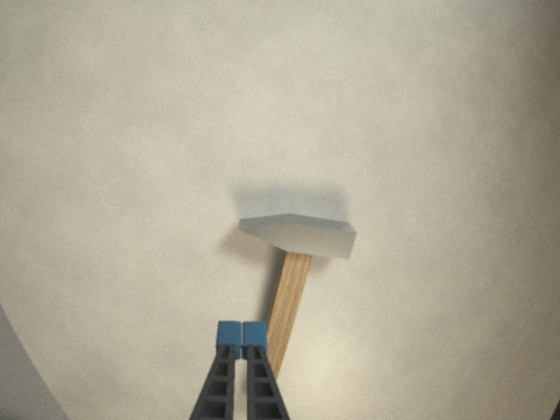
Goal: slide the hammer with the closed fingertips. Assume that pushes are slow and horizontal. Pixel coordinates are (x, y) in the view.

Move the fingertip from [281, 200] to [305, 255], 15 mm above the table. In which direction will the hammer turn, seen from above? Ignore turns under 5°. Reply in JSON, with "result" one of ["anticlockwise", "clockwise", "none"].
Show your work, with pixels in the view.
In the view, it goes mostly down.
The center of mass is at [302, 249].
The push's line passes through the center of mass.
Pushing down, through the center of mass, slides it with almost no turn.
Answer: {"result": "none"}
